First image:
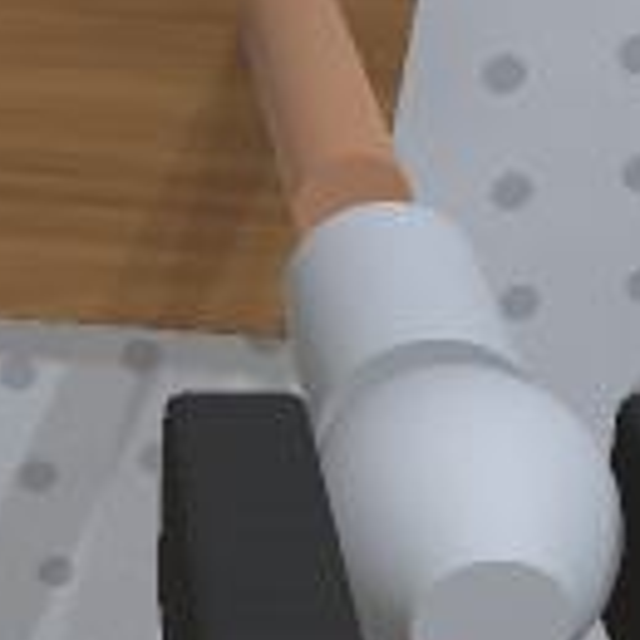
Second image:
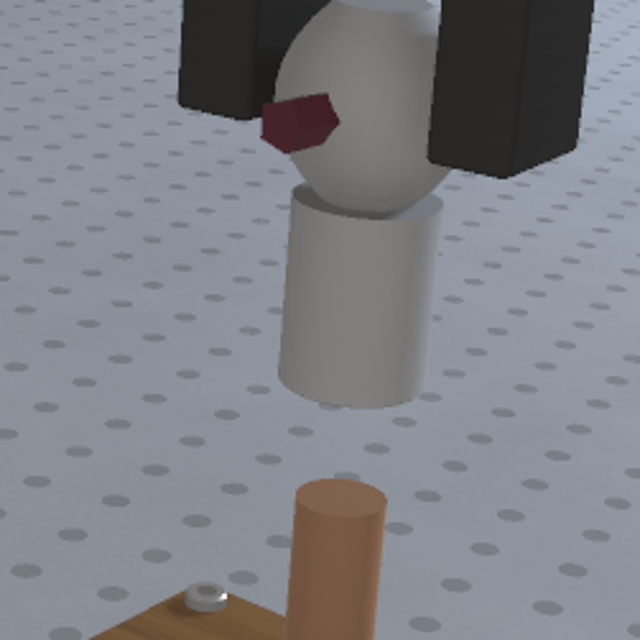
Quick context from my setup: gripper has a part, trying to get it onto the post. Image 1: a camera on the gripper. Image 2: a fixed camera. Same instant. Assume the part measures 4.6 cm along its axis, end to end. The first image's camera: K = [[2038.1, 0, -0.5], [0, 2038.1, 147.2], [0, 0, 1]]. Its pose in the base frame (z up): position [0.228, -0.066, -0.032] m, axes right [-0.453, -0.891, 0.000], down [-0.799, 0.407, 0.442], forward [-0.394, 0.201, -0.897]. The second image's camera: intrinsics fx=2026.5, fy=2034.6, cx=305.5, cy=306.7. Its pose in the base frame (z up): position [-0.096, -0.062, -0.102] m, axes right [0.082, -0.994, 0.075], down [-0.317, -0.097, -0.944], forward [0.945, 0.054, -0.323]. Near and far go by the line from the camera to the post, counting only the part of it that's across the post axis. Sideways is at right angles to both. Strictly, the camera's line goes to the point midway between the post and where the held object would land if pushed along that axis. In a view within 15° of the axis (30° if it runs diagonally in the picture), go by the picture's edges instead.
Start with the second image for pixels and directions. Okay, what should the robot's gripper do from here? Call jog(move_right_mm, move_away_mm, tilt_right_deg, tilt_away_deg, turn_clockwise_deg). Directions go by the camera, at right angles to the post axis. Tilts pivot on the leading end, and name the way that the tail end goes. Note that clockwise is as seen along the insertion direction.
jog(0.0, 0.0, 0, 0, 0)
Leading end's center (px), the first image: (380, 288)
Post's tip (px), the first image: (353, 208)
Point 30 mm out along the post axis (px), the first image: (410, 379)
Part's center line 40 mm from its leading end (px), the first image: (474, 572)
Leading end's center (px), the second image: (351, 381)
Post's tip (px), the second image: (341, 497)
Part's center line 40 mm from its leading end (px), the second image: (380, 52)
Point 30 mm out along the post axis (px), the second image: (361, 263)
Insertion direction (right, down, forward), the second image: [-0.07, 0.94, 0.32]
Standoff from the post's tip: 15.2 mm
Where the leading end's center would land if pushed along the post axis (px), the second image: (341, 497)
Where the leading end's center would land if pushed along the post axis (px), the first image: (353, 208)
